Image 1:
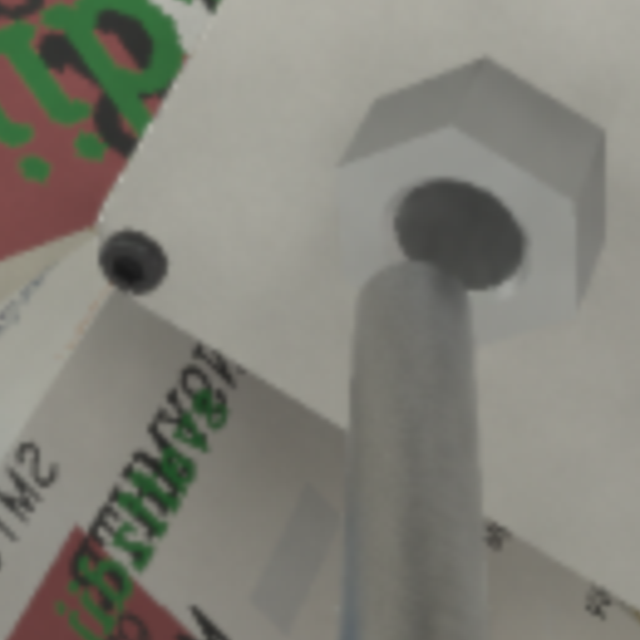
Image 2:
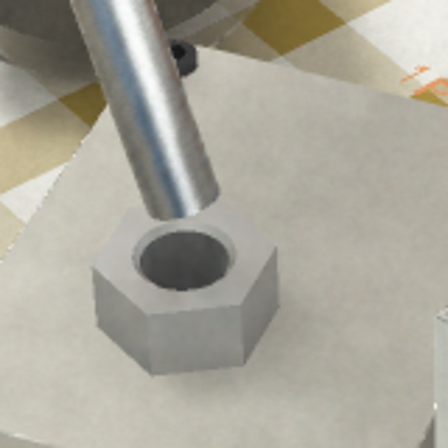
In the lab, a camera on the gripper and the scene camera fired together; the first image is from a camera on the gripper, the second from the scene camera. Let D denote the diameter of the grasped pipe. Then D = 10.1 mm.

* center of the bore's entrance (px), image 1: [455, 242]
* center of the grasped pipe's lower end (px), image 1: [413, 315]
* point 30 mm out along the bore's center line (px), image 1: [349, 466]
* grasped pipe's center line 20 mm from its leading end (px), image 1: [413, 426]
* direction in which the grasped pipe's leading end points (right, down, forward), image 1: [0.00, -0.33, 0.95]
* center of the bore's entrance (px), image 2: [184, 255]
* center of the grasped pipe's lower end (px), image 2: [183, 201]
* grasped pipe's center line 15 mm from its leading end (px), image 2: [147, 101]
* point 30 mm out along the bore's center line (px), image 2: [172, 81]
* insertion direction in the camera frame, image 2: [-0.03, 0.68, 0.73]
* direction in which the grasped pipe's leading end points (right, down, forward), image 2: [0.25, 0.81, 0.52]
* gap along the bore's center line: 10 mm
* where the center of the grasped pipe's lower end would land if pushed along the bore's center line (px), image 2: [187, 259]
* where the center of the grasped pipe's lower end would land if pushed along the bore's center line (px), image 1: [447, 244]

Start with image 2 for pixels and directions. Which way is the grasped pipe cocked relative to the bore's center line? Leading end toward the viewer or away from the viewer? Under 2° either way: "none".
toward

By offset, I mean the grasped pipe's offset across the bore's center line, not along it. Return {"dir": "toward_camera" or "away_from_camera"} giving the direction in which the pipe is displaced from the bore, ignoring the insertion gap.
{"dir": "toward_camera"}

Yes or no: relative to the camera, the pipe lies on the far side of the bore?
No

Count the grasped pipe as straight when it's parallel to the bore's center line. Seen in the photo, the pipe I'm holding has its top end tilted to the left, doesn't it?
Yes
